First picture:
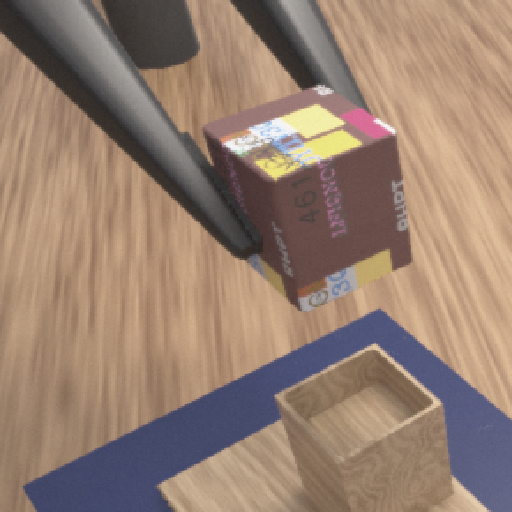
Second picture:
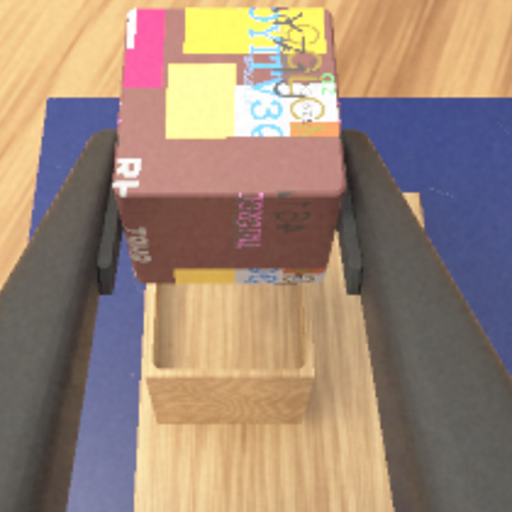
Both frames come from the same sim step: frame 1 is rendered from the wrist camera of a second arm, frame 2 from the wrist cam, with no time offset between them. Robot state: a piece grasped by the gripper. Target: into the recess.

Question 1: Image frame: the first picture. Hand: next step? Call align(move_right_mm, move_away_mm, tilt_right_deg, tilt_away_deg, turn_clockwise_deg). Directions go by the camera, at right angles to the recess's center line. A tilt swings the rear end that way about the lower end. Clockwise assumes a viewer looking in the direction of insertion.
align(0.1, 0.1, 0, 0, 0)

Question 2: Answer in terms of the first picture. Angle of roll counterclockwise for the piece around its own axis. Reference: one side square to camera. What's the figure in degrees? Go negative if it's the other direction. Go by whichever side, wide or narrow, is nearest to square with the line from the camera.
+24
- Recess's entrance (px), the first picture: (358, 399)
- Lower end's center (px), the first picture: (326, 258)
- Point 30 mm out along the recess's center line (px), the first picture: (342, 329)
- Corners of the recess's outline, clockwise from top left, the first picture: (281, 395), (373, 347), (435, 403), (340, 458)
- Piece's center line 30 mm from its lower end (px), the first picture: (305, 161)
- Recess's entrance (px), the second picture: (229, 293)
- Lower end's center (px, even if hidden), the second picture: (230, 195)
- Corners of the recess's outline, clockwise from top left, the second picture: (158, 224), (300, 224), (307, 369), (151, 369)
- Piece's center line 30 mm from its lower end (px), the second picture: (229, 121)
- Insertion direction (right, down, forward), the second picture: [0.00, 0.58, 0.81]
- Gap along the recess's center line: 56.3 mm
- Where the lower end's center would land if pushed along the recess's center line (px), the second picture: (229, 293)
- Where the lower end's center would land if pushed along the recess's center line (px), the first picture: (357, 399)
